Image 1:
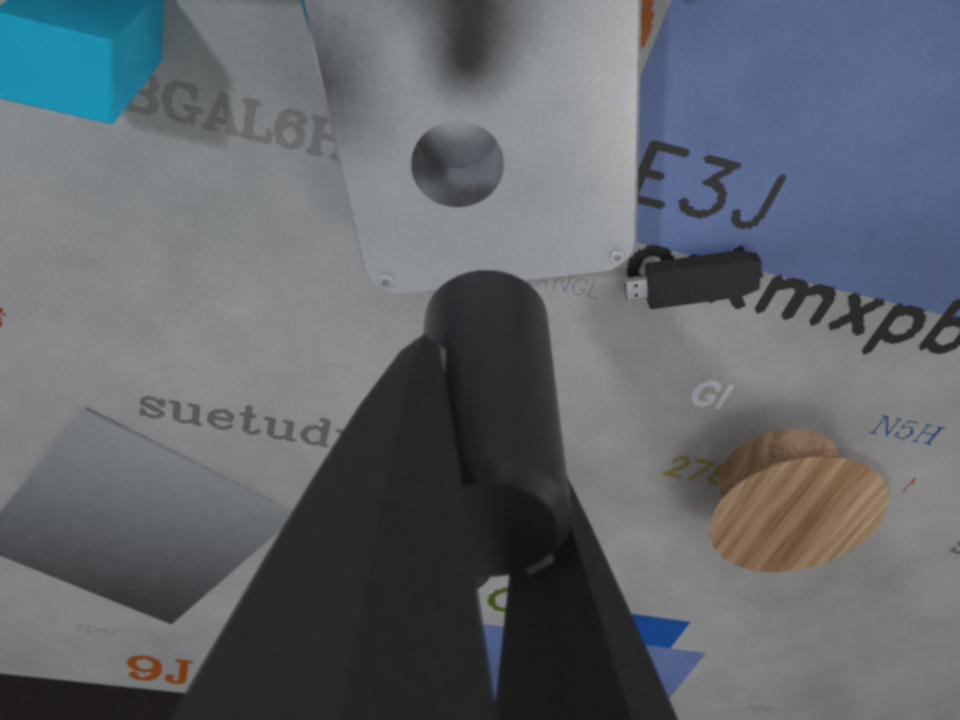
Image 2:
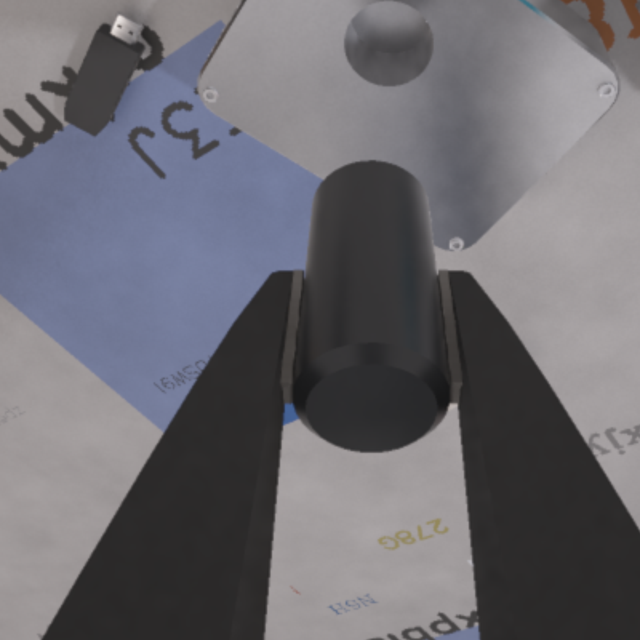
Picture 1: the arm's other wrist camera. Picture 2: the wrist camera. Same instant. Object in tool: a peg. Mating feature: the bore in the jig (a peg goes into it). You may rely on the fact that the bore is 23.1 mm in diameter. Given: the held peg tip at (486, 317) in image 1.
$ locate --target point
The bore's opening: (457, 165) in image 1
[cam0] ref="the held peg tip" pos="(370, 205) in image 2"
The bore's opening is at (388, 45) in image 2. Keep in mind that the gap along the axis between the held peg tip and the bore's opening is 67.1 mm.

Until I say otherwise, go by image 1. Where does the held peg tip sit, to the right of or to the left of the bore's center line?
right

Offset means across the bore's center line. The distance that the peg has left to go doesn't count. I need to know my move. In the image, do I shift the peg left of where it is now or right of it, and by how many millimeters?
Left of it, 4.4 mm

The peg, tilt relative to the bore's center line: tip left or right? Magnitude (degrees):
2 degrees right

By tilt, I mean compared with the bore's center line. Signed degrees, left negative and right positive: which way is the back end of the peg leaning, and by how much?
-2°
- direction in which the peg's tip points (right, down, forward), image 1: [0.00, -0.59, 0.80]
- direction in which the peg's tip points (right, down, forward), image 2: [0.00, -0.59, 0.80]
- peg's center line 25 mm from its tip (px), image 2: (370, 289)
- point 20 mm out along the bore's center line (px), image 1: (458, 204)

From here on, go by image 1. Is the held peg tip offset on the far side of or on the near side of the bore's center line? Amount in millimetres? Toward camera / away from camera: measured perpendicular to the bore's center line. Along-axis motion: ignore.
2.2 mm to the near side

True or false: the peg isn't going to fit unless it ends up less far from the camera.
False
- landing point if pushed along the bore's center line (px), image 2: (384, 62)
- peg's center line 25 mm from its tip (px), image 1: (486, 405)
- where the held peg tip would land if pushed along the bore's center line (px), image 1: (474, 156)

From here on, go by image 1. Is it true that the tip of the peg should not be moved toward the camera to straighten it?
No

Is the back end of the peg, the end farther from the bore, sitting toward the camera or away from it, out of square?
Toward the camera
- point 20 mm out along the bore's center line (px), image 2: (385, 78)
